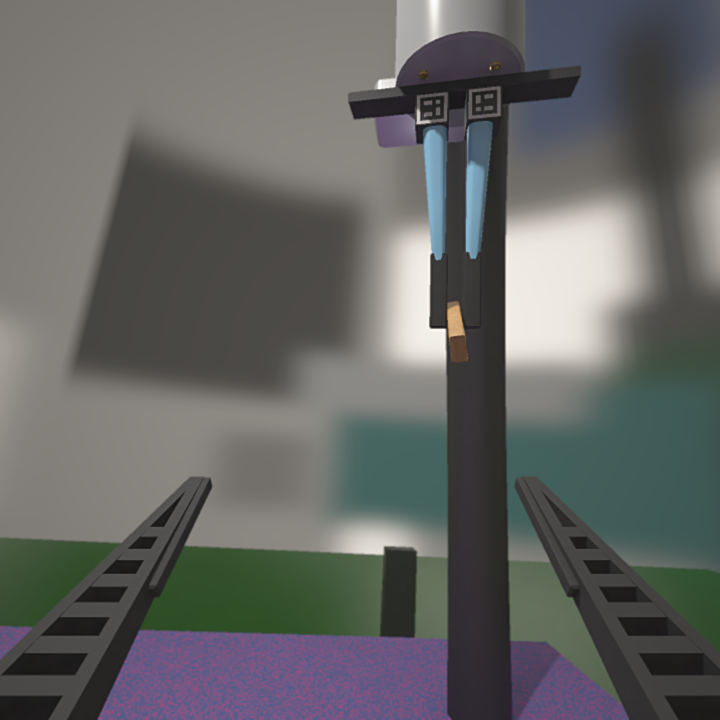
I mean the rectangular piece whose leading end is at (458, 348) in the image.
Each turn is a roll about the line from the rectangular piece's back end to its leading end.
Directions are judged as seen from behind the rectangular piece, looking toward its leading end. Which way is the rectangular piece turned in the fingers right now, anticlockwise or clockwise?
Clockwise
